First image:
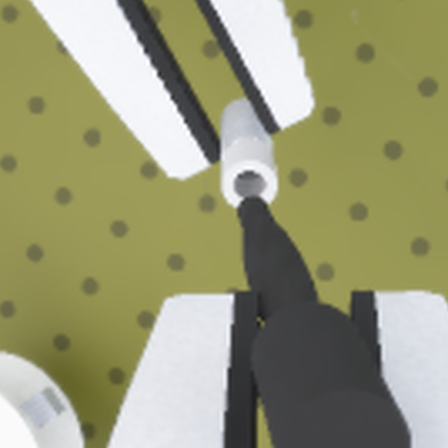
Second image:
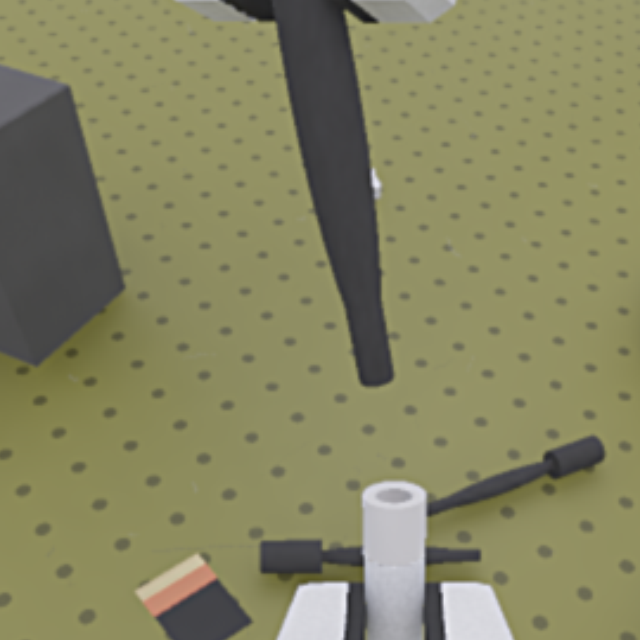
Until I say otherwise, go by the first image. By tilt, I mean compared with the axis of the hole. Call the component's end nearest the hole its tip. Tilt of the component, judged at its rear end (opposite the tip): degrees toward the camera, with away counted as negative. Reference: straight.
11°

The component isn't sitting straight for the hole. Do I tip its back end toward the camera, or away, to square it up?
Away

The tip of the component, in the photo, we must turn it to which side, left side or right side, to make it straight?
right

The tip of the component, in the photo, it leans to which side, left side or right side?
left

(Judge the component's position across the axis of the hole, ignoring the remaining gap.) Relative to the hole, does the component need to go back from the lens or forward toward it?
Back from the lens, 4 mm.

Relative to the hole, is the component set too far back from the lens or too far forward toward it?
Too far forward toward the lens, 4 mm.

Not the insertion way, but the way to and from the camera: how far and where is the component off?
4 mm too close to the camera
